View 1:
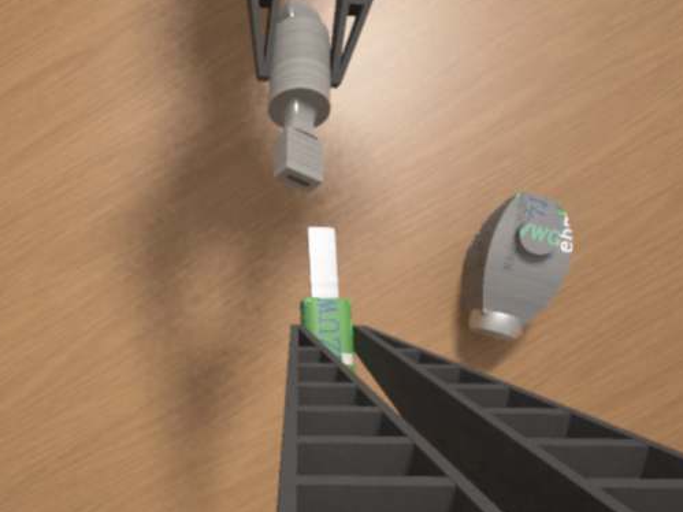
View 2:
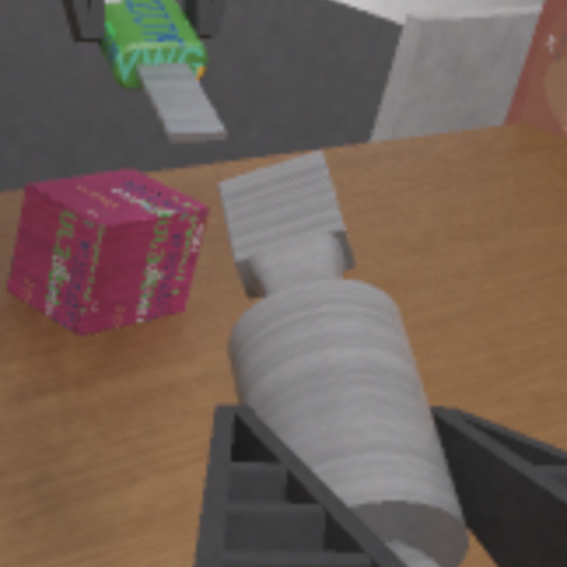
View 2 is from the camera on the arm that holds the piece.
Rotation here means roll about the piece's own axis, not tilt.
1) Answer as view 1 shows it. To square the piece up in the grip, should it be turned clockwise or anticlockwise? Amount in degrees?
25° anticlockwise
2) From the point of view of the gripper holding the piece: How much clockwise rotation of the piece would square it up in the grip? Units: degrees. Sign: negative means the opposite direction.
25
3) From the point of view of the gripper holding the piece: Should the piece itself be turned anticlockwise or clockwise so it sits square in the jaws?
clockwise
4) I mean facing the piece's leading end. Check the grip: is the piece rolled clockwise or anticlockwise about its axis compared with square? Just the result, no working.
clockwise
